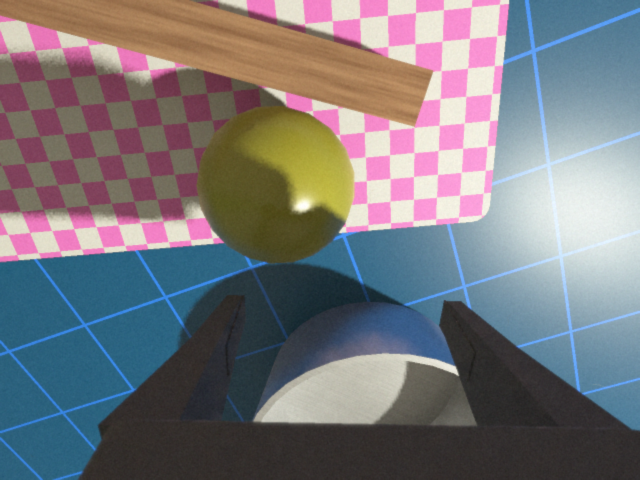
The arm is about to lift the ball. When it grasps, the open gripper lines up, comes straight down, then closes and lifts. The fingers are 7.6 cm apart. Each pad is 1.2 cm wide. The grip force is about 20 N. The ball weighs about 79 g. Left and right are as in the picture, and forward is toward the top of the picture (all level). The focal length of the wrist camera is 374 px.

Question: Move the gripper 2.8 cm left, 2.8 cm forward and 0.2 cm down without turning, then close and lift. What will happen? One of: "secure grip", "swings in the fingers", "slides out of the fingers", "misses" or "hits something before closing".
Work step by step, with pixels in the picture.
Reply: Open fingertips: (162, 239) and (372, 245)
Their height above the table: 5.8 cm
Way in: clear.
The fingers overlap it by 0.4 cm from their tips.
They meet a corner or a slope.
That's too steep for friction to hold.
Answer: slides out of the fingers
